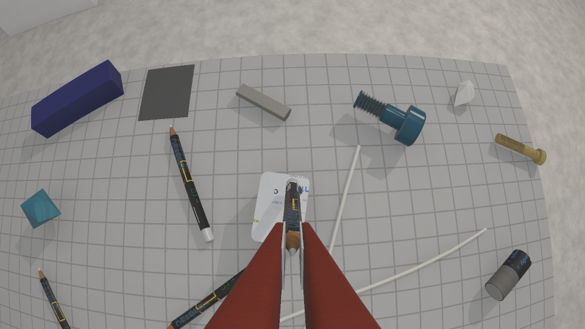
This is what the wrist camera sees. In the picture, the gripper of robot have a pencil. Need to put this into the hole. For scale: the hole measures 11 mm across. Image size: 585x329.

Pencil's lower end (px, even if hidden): x=292, y=184
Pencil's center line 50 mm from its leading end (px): x=292, y=201
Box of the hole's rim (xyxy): [288, 184, 302, 197]
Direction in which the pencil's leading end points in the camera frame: [0.00, -0.15, 0.99]
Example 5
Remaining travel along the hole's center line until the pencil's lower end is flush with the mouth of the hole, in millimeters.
Can't tell exactly when looking along the axis: probably 2 to 27 mm. A side view would help.
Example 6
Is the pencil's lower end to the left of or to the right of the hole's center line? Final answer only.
Left
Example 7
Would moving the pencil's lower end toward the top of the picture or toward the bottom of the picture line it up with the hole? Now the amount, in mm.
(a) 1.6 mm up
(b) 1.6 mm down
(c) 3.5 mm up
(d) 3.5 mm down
d
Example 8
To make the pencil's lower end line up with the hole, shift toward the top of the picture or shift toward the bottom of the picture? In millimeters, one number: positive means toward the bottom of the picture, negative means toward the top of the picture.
3.5
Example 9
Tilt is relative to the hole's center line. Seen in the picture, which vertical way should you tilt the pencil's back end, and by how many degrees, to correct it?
Up, 26°
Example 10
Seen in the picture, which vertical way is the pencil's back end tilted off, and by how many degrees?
Down, 26°
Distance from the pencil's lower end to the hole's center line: 4.2 mm
